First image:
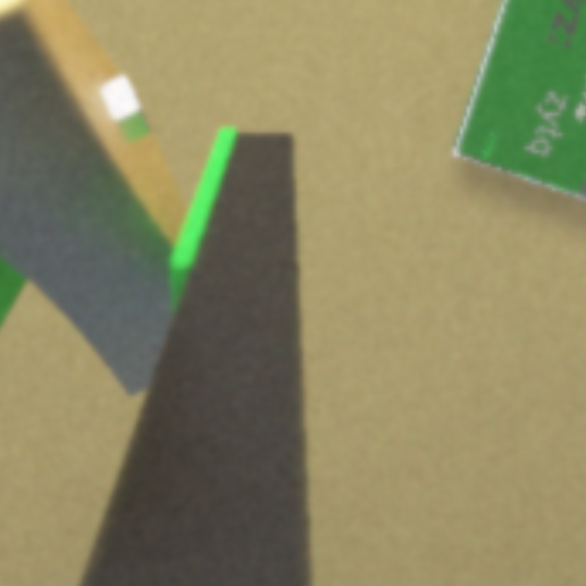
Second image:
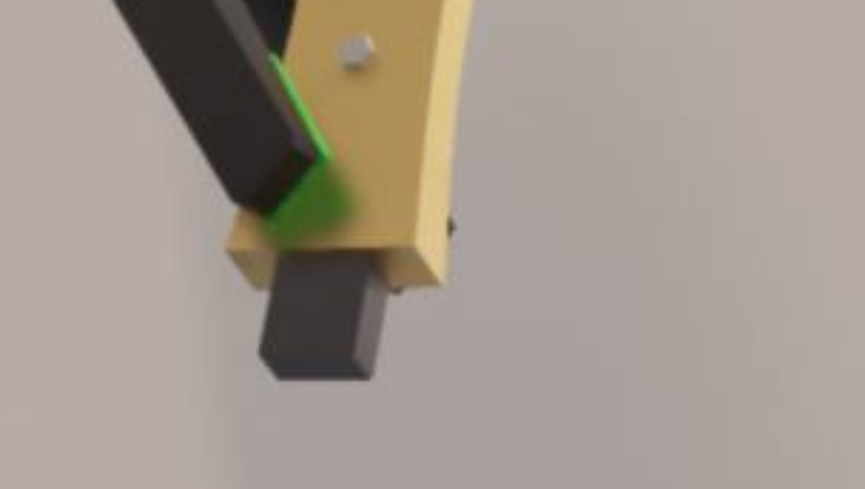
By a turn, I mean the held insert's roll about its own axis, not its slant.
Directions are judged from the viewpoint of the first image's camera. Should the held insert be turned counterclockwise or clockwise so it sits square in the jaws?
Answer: Clockwise
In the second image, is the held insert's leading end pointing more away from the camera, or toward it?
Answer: Toward
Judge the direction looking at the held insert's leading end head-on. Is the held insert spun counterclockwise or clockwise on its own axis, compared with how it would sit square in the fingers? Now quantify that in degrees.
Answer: Clockwise, 27°
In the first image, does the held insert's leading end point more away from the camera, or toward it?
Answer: Away
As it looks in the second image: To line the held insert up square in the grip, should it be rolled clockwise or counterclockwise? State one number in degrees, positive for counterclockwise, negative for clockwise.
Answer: 27
